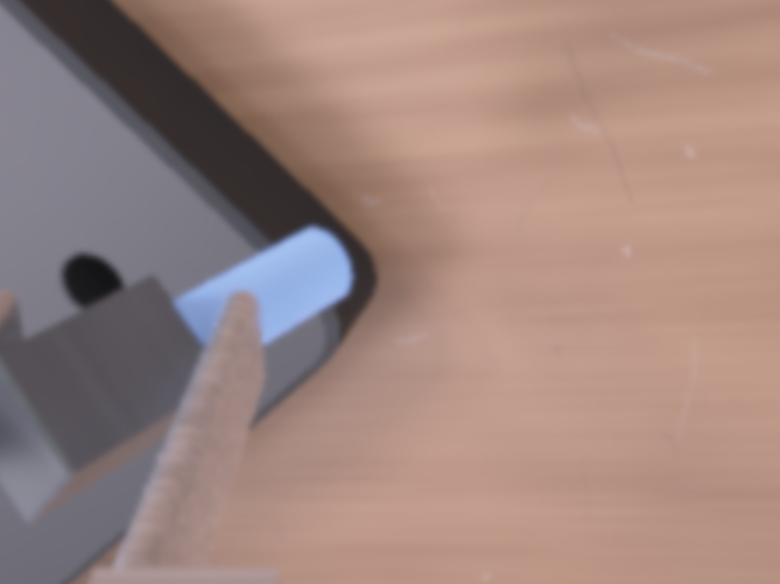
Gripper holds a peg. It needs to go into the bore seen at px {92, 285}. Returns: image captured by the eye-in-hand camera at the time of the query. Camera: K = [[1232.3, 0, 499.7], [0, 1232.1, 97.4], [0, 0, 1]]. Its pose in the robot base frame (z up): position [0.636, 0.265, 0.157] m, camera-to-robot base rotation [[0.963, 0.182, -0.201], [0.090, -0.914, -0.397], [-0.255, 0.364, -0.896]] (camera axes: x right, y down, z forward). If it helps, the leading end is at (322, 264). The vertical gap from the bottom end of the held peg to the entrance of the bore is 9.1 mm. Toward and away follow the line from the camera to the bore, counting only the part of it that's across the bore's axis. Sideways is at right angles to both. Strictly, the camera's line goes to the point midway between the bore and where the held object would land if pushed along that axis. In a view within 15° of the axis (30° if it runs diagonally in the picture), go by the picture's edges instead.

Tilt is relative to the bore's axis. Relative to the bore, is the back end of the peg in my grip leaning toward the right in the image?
No
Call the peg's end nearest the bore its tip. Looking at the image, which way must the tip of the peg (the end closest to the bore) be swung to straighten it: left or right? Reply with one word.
left
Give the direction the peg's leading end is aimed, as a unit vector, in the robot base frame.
[0.35, 0.02, -0.93]
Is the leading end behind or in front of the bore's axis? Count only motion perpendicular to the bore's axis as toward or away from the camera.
In front
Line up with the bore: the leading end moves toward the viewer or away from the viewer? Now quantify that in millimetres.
38.7 mm away
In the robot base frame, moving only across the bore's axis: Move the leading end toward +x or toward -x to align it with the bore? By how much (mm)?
39.9 mm -x
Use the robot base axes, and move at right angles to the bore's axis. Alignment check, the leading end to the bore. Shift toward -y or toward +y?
-y
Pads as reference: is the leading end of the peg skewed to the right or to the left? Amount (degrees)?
35.6 degrees right
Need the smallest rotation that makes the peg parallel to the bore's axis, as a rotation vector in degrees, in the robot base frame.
[-1, 21, 0]
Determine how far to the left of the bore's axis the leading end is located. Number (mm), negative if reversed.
-21.0
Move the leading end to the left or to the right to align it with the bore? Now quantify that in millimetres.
21.0 mm left
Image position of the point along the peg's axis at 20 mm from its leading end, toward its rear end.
(205, 330)
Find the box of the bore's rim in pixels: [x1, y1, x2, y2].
[61, 254, 124, 315]
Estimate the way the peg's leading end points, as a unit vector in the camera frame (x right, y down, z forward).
[0.58, -0.29, 0.76]
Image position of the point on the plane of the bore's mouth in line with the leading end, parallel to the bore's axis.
(348, 231)
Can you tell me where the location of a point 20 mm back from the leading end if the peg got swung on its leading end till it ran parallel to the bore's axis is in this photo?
(256, 347)
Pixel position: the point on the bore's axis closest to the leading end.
(57, 317)
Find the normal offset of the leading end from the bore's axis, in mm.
44.0
